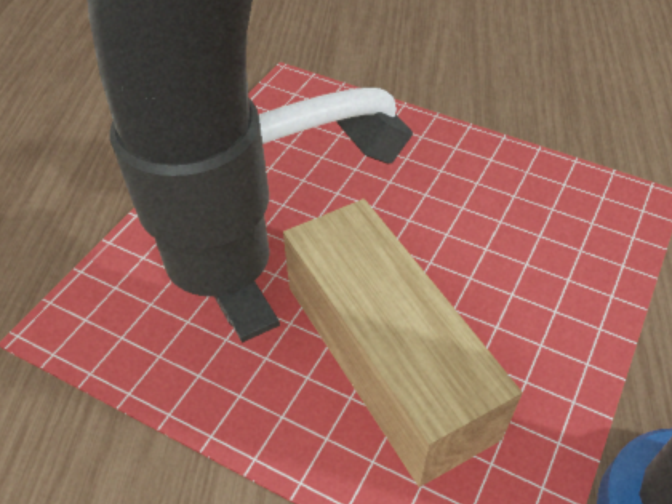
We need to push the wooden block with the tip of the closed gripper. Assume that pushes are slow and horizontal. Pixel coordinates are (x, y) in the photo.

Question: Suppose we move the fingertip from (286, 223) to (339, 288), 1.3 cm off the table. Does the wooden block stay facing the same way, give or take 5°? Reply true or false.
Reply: true
